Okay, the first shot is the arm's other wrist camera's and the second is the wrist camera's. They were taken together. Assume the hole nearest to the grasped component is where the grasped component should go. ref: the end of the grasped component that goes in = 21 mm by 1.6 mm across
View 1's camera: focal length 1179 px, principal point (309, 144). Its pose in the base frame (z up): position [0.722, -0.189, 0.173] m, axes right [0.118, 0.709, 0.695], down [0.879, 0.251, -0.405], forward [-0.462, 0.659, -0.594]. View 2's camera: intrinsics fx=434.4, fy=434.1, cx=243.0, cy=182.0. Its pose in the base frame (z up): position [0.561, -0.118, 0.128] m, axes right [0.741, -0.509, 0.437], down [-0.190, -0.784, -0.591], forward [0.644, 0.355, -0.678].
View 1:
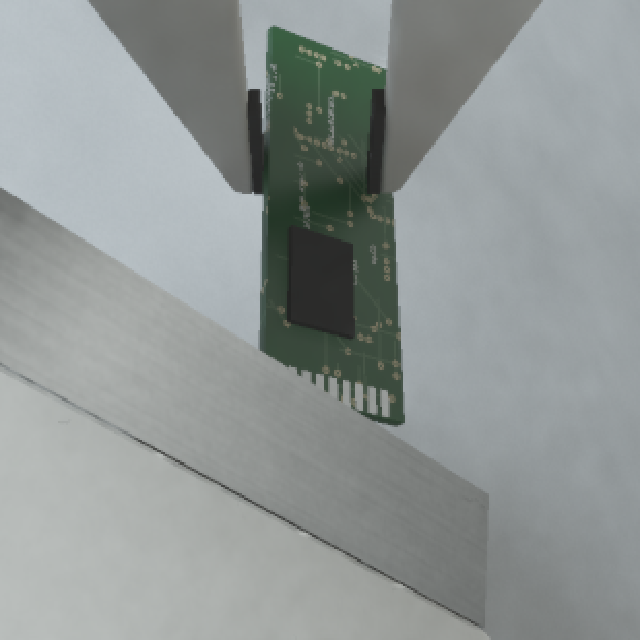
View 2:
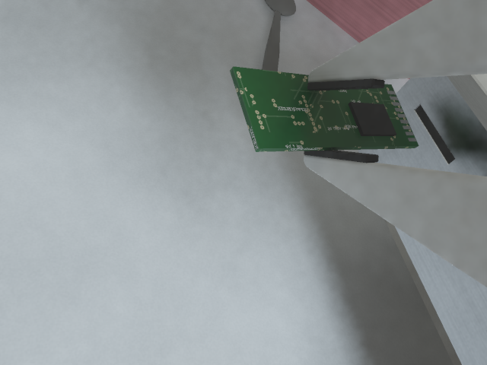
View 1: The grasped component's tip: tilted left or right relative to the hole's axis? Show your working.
Tip at (333, 410)
50 mm back along its center line: (329, 93)
If it were straight, that would be at (372, 123)
The difference has a component of 46.1 px left
At about 6.55 px/mm, that's 46.1 / 6.55 = 7.0 mm
Its back end leans asin(7.0 / 50) = 8° that way, so its tip points right
Answer: right

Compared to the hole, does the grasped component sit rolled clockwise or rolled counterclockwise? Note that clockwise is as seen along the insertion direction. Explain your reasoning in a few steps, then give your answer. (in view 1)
Across its tip, its midline runs from (261, 393) to (401, 426)
Matched to the hole, that would run from (272, 387) to (389, 431)
So it's rolled about 12° clockwise
Answer: clockwise

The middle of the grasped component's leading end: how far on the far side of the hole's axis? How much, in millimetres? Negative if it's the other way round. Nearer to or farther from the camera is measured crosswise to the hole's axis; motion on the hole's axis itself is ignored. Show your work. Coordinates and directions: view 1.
View 1: tip at (333, 410), hole at (293, 448)
View 2: tip at (403, 115), hole at (433, 133)
Let g be the gap along the axis, d the offset away from view 1's camera, and s the offset to the right in view 1
s ≈ 4.1 mm
In view 1 it looks 5.4 mm out along the axis: 0.89 g - 0.45 d + 0.01 s = 5.4
In view 2 it looks 9.5 mm out along the axis: 0.63 g + 0.76 d + 0.16 s = 9.5
Solving: g = 8.4 mm, d = 4.7 mm
Answer: 4.7

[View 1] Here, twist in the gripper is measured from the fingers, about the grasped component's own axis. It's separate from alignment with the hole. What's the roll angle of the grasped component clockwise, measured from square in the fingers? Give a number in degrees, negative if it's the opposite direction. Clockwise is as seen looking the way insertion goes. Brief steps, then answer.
Across its tip, its midline runs from (261, 393) to (401, 426)
Square in the fingers, that would run from (250, 410) to (416, 409)
So it's rolled about 32° counterclockwise
Answer: -32

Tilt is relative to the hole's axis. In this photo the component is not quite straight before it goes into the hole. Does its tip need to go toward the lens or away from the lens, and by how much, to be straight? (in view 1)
Toward the lens, 7°

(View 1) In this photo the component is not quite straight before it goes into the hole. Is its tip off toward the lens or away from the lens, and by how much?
Away from the lens, 7°
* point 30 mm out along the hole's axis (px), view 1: (325, 247)
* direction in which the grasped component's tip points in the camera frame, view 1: [0.00, 0.83, -0.56]
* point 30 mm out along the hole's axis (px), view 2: (358, 116)
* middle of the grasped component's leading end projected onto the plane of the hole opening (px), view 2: (422, 120)
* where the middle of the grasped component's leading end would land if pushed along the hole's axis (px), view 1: (324, 471)
